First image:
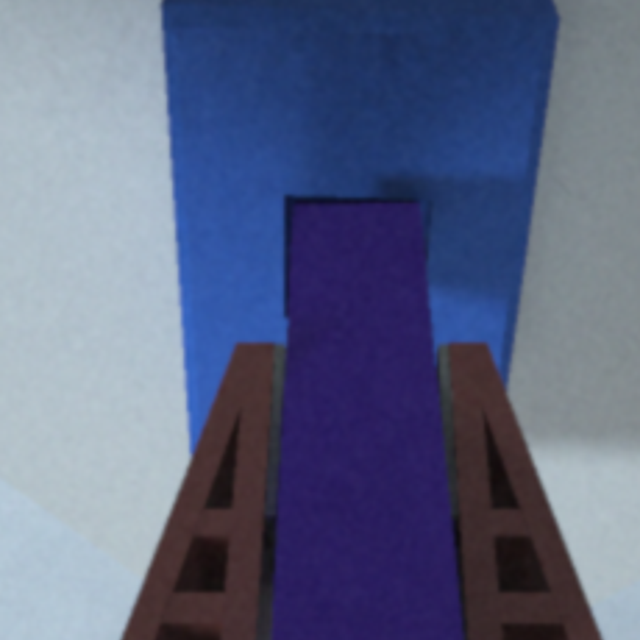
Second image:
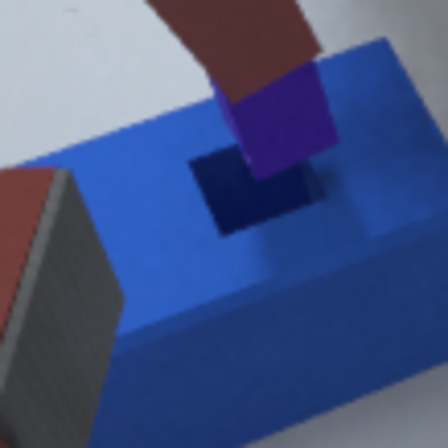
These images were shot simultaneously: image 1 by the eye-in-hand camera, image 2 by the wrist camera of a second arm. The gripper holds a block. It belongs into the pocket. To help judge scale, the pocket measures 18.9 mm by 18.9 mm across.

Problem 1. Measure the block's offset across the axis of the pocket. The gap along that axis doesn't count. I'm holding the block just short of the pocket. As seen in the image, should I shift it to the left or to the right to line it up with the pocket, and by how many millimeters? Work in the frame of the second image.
To the left, 6 mm
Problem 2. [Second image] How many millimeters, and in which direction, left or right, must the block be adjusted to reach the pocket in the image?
6 mm, left
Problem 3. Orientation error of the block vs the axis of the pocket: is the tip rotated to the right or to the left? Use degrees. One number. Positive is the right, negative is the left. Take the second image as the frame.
3
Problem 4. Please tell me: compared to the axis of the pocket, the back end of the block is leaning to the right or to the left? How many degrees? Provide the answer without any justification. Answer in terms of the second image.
left, 3 degrees
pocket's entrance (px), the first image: [356, 261]
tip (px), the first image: [356, 255]
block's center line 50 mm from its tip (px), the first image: [364, 567]
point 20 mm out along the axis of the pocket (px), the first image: [356, 349]
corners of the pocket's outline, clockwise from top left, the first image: [284, 195], [432, 199], [422, 322], [284, 318]
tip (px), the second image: [282, 132]
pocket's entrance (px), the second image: [257, 179]
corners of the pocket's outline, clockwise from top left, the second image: [186, 161], [290, 123], [328, 198], [221, 238]
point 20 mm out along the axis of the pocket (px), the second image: [234, 101]
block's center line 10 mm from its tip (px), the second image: [269, 94]
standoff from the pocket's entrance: 9 mm
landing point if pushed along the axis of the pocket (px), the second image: [291, 166]
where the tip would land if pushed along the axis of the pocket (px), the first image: [356, 219]
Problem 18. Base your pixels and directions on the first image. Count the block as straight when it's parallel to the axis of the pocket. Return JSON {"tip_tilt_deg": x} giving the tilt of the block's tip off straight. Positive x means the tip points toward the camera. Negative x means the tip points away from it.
{"tip_tilt_deg": 3}
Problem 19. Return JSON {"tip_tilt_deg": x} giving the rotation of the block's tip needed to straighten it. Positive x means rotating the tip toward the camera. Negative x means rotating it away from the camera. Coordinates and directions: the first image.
{"tip_tilt_deg": -3}
